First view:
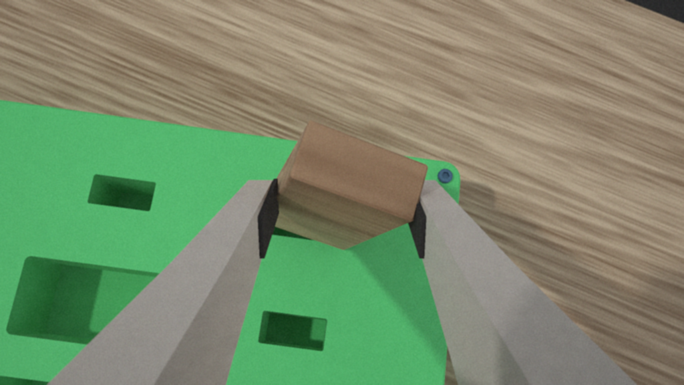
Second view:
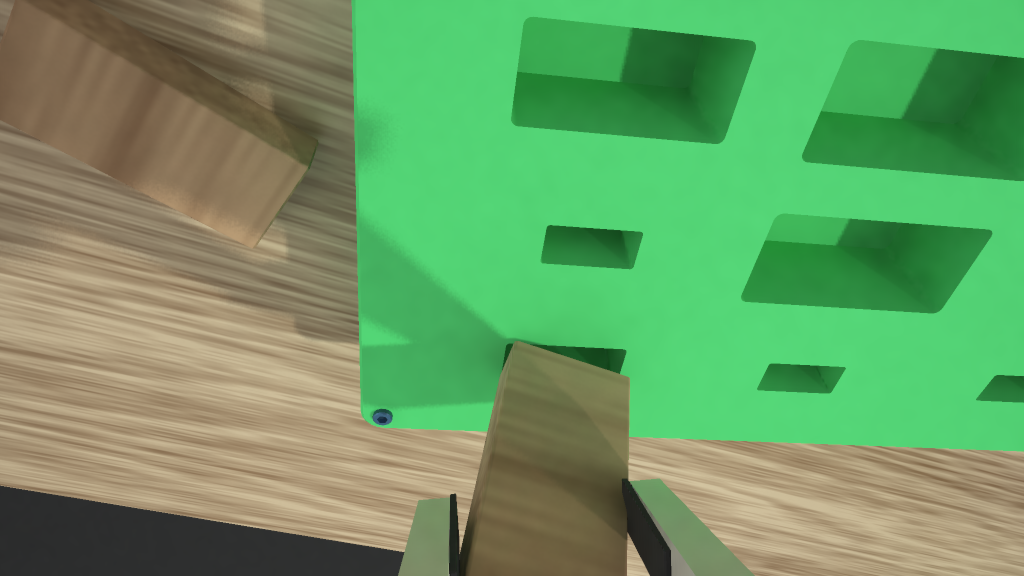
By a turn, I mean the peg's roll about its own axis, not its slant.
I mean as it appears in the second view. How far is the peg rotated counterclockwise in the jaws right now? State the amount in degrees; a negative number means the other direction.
-17

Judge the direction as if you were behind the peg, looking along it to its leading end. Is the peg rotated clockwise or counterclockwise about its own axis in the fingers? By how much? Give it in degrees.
17° clockwise

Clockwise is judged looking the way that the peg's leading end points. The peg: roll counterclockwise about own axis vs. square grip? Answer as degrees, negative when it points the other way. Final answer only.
-17

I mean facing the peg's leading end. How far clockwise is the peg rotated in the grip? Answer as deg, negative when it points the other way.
-17
